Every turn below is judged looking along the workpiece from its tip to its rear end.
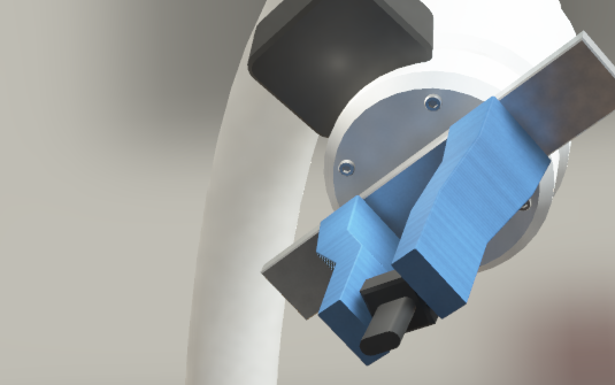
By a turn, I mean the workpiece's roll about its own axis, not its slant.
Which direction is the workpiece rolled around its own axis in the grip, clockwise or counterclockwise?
Clockwise
